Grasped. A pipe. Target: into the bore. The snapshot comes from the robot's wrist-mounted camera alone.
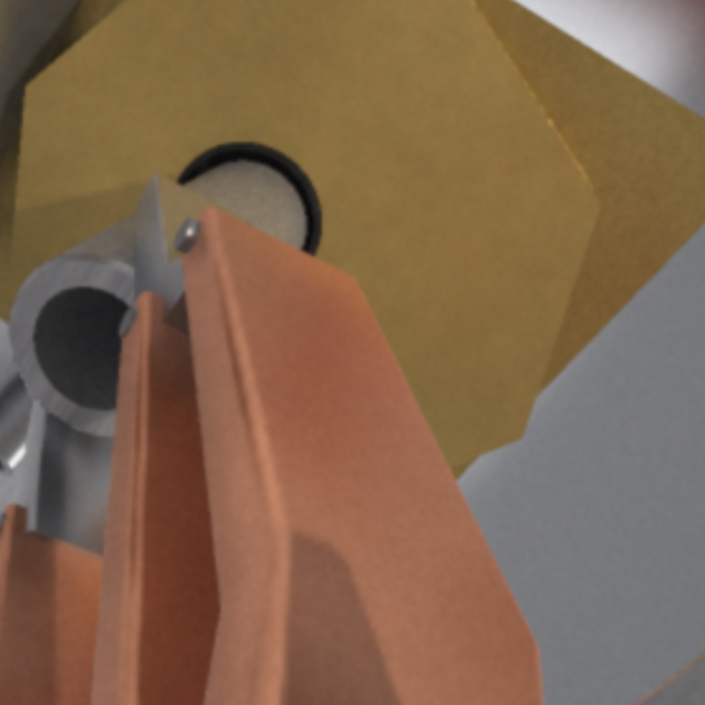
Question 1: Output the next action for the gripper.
It's lined up and straight, so push it straight in.

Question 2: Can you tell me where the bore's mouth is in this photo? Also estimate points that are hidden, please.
(242, 221)

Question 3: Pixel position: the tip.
(243, 223)

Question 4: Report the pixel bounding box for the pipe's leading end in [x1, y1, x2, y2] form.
[185, 161, 305, 283]

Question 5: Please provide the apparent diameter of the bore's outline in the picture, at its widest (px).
144 px

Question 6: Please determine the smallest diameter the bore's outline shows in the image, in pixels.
136 px

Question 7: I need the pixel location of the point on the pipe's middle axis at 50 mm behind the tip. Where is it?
(182, 274)

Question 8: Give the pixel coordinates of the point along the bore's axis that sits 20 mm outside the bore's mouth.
(220, 238)

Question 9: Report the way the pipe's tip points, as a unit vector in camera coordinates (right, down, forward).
[0.37, -0.29, 0.88]

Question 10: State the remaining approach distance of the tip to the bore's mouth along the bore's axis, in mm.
1.9 mm

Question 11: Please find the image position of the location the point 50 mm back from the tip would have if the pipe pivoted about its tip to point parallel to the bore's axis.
(183, 273)

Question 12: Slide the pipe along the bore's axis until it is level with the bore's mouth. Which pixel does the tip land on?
(245, 222)

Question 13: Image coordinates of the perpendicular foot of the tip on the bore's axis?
(240, 223)
